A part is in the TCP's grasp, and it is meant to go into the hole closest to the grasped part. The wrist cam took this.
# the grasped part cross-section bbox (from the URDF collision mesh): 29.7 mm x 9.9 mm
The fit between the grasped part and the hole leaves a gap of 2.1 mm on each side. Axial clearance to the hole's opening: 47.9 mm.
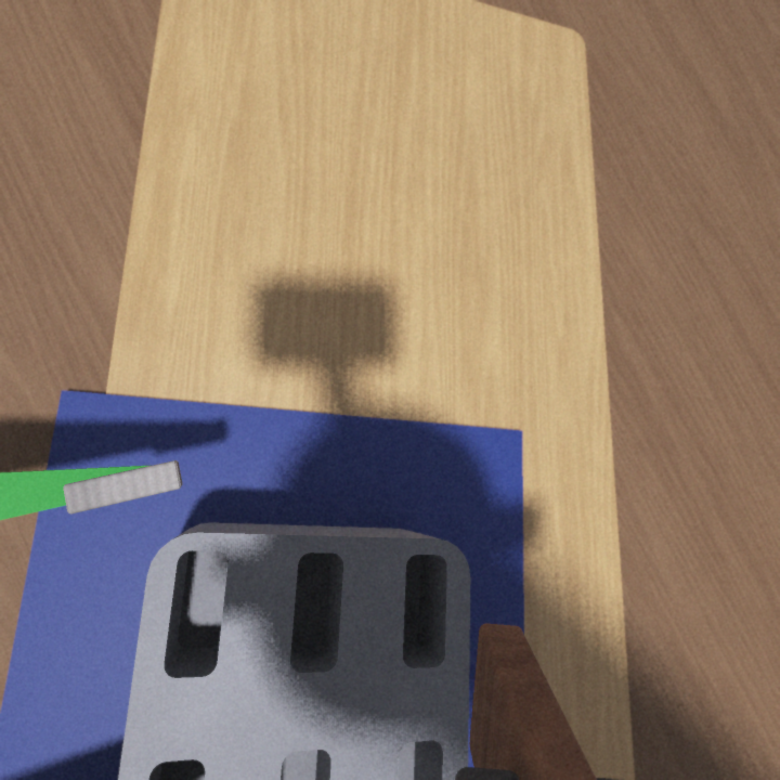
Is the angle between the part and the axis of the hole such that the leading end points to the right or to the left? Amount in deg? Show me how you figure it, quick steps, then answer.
Leading end at (495, 687)
20 mm back along its center line: (517, 755)
If it were straight, that would be at (544, 727)
The difference has a component of 24.9 px to the left
At about 4.79 px/mm, that's 24.9 / 4.79 = 5.2 mm
Its back end leans asin(5.2 / 20) = 15° that way, so its leading end points to the right
=> Right, 15°

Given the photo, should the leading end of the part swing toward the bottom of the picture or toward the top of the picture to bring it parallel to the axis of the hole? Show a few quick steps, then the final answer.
Leading end at (495, 687)
20 mm back along its center line: (517, 755)
If it were straight, that would be at (544, 727)
The difference has a component of 27.5 px toward the bottom of the picture
At about 5.96 px/mm, that's 27.5 / 5.96 = 4.6 mm
Its back end leans asin(4.6 / 20) = 13° that way, so its leading end points toward the top of the picture
=> Down

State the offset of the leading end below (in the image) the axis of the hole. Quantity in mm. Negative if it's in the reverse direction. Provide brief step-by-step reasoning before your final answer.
Leading end at (495, 687), hole at (425, 610)
Gap along the axis ≈ 47.9 mm
Pushed straight in, it lands at (426, 630)
Its miss has a component of 20.7 px toward the bottom of the picture
Scale that way ≈ 3.35 px/mm
Offset = 20.7 / 3.35 = 6.2 mm
=> +6.2

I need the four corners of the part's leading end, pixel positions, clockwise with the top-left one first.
(479, 622), (522, 625), (511, 752), (468, 749)

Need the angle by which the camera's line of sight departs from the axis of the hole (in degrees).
23°

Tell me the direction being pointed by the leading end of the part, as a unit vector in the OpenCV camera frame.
[0.01, -0.03, 1.00]

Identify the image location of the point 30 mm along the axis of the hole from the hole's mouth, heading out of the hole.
(462, 636)
